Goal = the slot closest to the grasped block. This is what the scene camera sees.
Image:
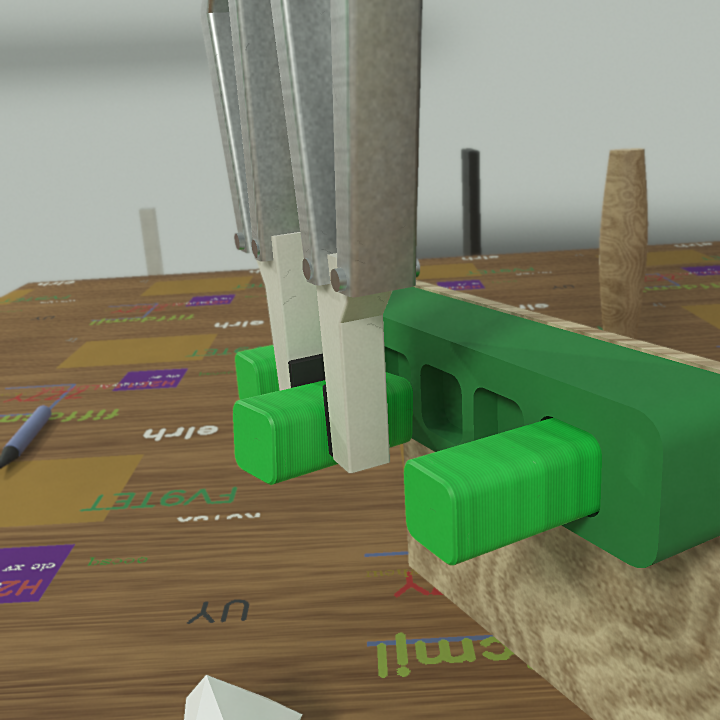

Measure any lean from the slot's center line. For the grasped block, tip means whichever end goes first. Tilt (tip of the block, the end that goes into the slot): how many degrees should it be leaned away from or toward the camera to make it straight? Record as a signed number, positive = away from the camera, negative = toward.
-12°
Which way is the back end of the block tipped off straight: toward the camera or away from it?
The back end is tipped toward the camera.
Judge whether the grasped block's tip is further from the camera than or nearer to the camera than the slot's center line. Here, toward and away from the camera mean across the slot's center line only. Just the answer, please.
further
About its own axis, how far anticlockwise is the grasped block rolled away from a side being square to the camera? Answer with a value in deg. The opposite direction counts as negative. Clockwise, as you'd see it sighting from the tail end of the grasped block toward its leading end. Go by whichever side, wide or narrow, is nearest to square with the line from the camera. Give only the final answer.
-24
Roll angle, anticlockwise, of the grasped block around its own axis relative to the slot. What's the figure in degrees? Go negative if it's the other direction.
0
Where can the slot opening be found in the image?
(440, 403)
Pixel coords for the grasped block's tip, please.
(391, 404)
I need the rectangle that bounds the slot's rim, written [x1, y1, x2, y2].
[419, 360, 463, 448]
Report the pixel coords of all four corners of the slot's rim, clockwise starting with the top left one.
(419, 360), (461, 378), (463, 448), (422, 426)
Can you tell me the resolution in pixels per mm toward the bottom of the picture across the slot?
3.8
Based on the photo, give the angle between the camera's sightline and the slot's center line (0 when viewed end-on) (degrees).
59
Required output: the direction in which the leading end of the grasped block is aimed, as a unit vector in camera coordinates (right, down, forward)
[0.77, -0.17, 0.62]
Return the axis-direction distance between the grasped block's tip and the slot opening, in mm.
10.6
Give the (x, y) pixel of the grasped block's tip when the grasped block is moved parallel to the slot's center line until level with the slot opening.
(425, 396)
